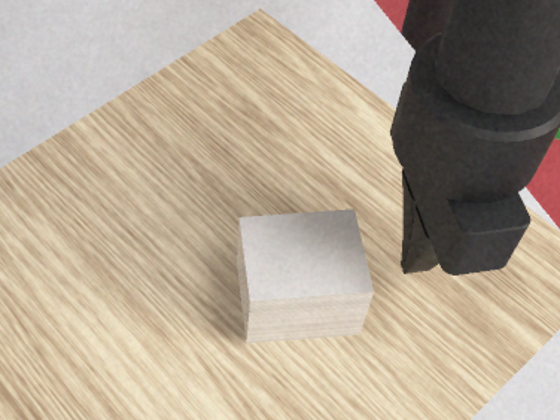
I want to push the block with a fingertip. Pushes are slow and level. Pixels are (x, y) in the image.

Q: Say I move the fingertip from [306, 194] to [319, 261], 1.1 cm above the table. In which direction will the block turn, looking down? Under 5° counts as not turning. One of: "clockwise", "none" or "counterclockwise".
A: clockwise
